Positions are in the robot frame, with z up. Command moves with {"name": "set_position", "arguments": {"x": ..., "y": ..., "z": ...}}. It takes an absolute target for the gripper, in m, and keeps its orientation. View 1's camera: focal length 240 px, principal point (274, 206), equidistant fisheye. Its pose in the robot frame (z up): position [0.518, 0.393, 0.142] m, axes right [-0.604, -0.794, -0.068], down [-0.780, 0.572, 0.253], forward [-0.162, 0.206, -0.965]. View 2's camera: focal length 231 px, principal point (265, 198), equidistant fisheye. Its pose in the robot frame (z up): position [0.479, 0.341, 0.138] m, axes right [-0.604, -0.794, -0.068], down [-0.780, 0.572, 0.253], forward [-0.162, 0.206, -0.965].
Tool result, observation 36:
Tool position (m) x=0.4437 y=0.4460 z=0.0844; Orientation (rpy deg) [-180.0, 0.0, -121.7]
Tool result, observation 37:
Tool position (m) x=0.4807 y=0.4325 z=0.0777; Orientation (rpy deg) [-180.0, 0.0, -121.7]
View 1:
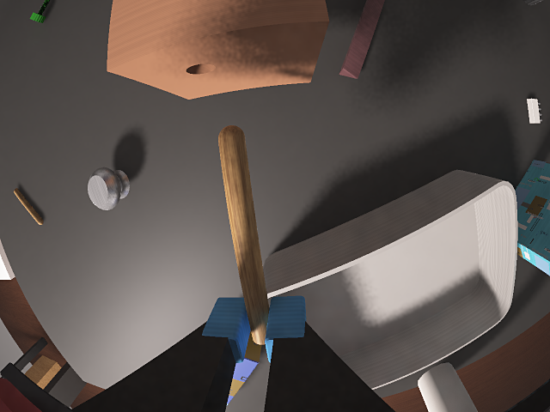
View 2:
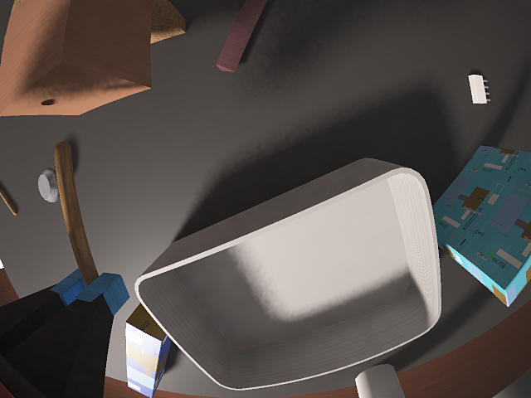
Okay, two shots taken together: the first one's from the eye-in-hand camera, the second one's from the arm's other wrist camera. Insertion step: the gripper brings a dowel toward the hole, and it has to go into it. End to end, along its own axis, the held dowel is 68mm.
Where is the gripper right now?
x=0.4807 y=0.4325 z=0.0777
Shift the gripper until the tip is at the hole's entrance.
{"name": "set_position", "arguments": {"x": 0.4998, "y": 0.4290, "z": 0.0778}}
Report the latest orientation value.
[-180.0, 0.0, -121.7]
